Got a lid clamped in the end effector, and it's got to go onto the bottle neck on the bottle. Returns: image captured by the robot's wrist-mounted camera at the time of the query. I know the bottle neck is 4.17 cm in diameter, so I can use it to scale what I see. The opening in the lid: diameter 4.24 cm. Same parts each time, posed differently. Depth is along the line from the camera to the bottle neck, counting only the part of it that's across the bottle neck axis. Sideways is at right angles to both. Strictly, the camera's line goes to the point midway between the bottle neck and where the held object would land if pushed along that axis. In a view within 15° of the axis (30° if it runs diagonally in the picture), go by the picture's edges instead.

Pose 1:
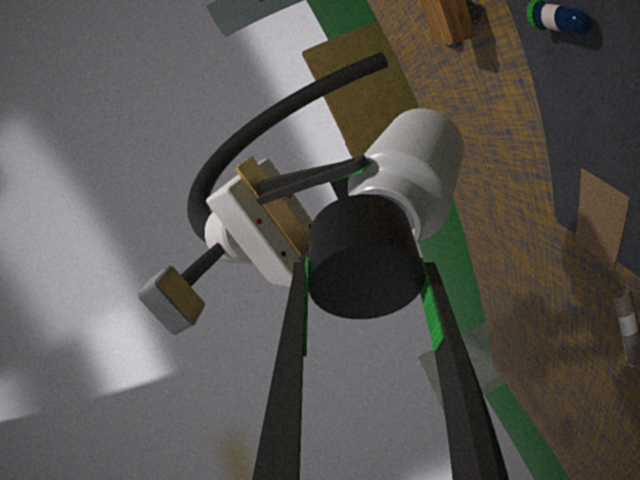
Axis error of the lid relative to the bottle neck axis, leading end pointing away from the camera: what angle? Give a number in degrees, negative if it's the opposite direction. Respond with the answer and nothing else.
10
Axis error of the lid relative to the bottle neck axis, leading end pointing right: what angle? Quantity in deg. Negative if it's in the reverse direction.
-26
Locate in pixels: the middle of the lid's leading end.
[360, 235]
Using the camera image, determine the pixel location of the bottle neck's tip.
[383, 222]

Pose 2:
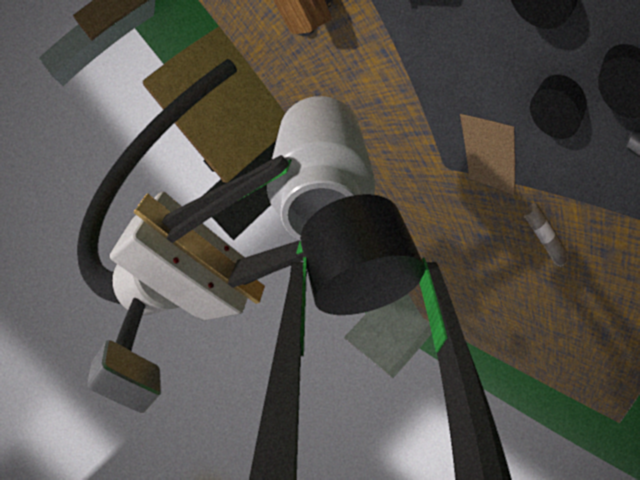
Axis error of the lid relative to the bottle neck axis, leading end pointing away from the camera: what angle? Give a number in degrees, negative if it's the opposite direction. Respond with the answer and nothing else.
-12
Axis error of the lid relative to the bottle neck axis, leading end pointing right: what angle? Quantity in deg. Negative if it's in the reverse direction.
-11
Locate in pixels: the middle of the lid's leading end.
[351, 230]
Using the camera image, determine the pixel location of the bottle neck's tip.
[321, 216]

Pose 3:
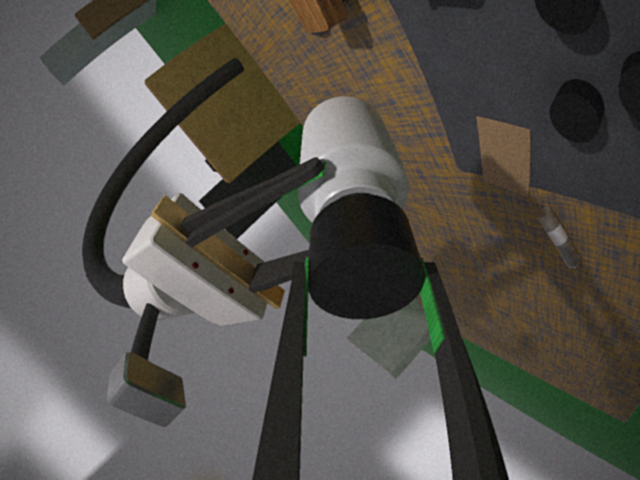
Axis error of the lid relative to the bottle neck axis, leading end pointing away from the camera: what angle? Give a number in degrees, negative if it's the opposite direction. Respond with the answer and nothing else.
0
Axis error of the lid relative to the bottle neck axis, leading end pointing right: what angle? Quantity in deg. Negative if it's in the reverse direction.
0
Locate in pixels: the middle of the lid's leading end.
[360, 235]
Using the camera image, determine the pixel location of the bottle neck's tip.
[358, 221]

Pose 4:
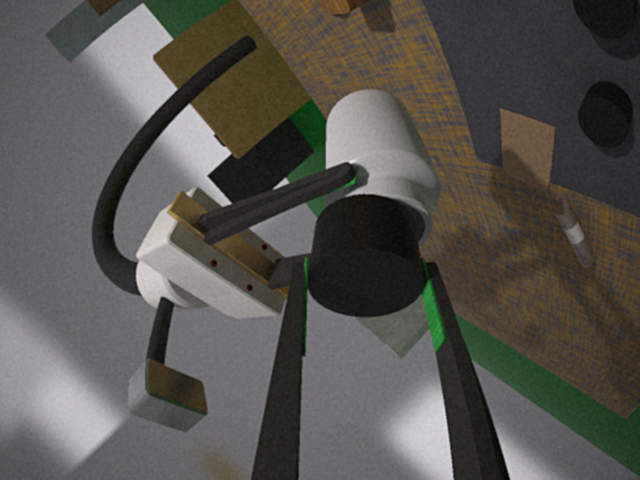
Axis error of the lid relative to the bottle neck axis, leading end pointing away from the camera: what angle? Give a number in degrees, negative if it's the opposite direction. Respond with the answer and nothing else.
1
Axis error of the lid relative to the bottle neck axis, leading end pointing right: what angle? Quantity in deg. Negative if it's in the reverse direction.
3
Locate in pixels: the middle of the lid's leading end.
[365, 233]
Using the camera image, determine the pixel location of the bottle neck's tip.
[389, 231]

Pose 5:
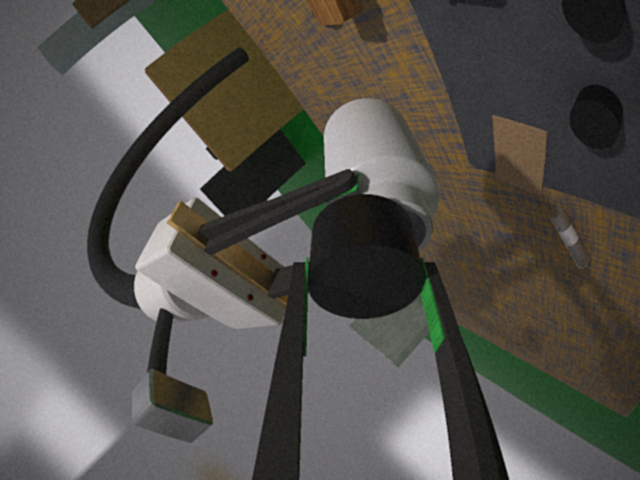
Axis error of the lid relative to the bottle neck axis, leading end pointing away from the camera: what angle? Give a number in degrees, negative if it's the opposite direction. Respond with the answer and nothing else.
2
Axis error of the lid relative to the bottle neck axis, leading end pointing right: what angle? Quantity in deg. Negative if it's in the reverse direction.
2
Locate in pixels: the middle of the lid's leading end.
[362, 234]
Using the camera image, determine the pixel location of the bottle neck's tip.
[391, 236]

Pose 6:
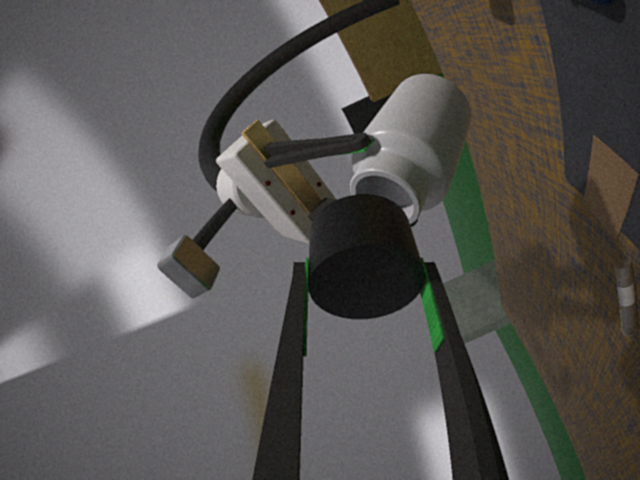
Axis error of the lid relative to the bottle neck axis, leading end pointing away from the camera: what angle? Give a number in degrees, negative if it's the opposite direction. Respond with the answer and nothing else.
22
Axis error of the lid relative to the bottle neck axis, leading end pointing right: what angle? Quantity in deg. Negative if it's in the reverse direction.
-25
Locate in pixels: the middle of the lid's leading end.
[360, 235]
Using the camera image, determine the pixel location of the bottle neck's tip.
[383, 200]

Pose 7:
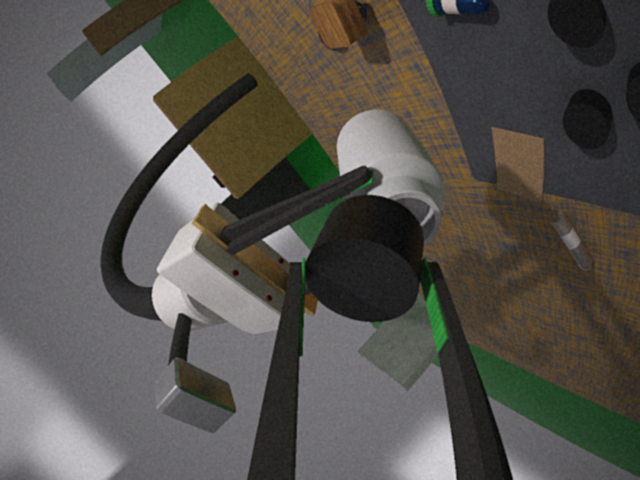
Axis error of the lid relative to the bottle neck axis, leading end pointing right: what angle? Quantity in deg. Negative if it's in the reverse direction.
17
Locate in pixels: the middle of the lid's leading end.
[373, 238]
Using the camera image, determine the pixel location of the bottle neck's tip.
[404, 225]

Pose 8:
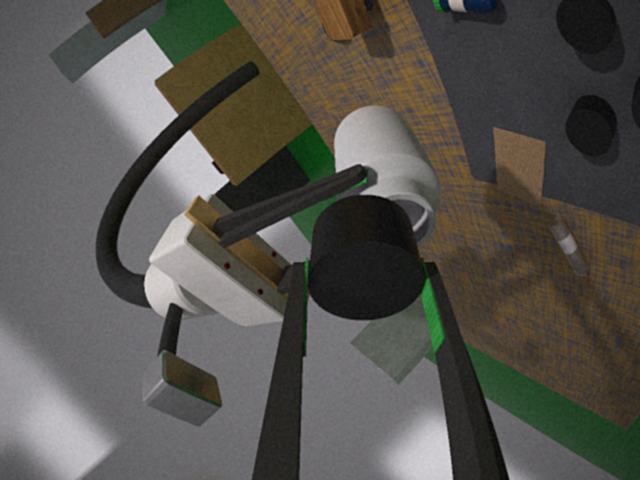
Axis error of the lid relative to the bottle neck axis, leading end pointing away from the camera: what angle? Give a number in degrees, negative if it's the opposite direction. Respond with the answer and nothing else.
2
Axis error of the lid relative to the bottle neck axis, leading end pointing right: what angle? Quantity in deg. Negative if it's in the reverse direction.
2
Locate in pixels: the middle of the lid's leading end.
[363, 236]
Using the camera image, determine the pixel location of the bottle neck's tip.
[397, 226]
